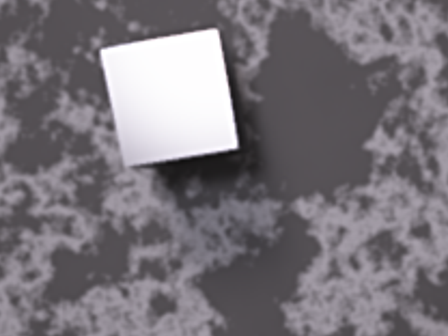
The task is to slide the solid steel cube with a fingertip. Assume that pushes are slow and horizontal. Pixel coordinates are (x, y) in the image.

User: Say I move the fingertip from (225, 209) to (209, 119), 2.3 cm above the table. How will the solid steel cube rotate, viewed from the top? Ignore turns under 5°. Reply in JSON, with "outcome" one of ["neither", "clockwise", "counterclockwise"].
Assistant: {"outcome": "counterclockwise"}
